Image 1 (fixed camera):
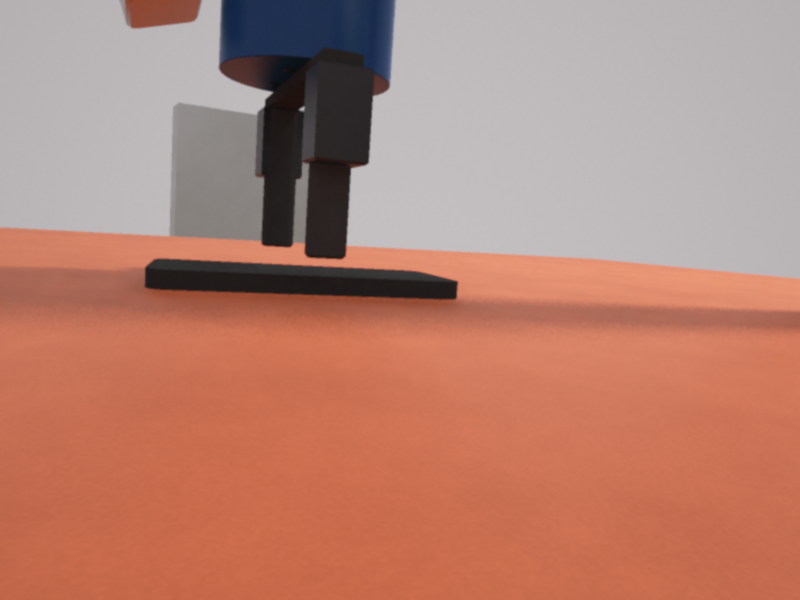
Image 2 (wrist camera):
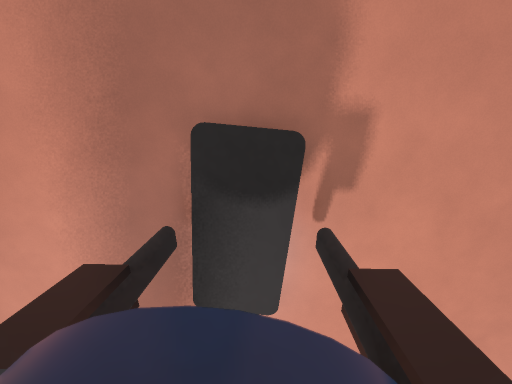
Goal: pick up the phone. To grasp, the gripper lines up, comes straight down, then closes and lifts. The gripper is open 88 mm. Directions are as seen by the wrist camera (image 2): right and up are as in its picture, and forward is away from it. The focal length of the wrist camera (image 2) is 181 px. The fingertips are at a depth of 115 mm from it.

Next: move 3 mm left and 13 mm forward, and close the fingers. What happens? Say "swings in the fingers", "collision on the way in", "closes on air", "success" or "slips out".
success

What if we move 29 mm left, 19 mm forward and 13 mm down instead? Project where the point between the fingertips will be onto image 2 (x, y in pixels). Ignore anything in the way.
(208, 249)

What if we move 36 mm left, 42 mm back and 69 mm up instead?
(149, 94)

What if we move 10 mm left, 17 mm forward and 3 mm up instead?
(233, 228)
